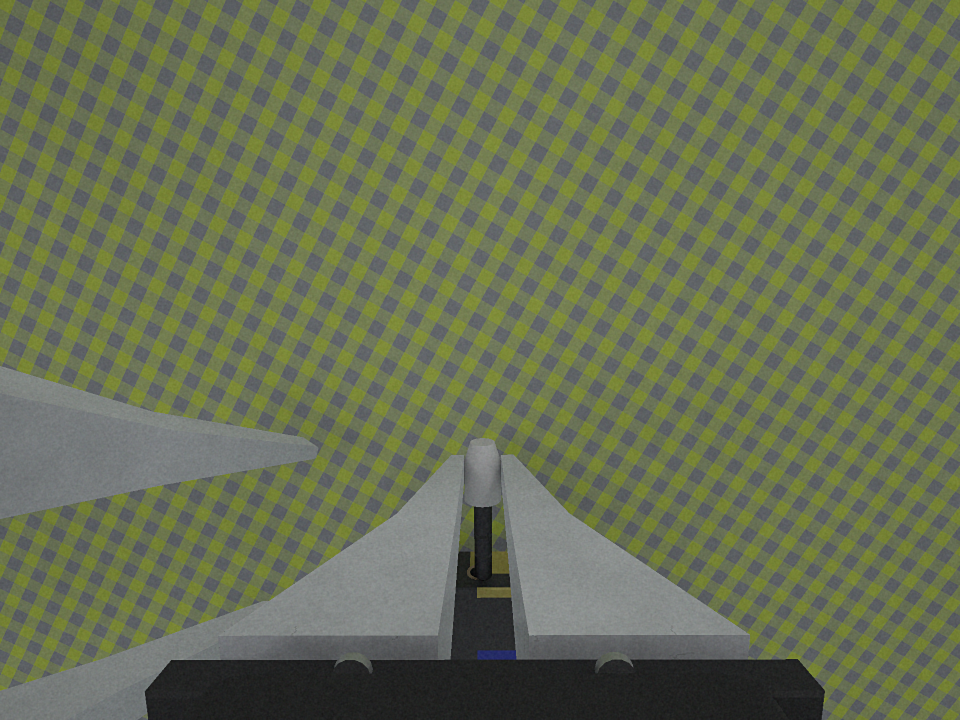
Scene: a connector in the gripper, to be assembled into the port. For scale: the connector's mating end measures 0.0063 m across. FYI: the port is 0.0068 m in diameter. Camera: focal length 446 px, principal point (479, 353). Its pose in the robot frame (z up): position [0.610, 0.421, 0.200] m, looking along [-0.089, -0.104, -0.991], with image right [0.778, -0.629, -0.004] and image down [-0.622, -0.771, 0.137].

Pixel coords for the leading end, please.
(483, 576)

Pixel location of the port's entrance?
(479, 572)

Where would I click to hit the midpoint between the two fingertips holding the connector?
(482, 464)

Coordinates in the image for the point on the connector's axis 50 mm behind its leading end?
(482, 443)

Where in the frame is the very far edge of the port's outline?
(479, 566)

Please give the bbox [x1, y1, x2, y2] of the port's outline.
[470, 566, 488, 577]

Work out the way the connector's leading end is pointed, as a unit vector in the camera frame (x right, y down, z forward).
[0.01, 0.99, 0.14]

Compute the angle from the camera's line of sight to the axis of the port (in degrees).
56.1°

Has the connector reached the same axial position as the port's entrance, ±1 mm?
yes

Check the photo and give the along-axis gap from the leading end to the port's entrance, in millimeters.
0.2 mm

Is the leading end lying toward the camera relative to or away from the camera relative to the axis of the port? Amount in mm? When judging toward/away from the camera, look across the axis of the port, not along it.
toward, 3.0 mm

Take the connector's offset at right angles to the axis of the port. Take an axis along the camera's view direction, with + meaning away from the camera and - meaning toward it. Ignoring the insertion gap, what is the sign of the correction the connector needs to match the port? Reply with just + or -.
+

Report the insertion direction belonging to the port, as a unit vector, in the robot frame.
[-0.62, -0.78, 0.00]

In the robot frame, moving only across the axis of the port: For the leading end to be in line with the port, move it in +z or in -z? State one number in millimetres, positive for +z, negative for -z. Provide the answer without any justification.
-3.0
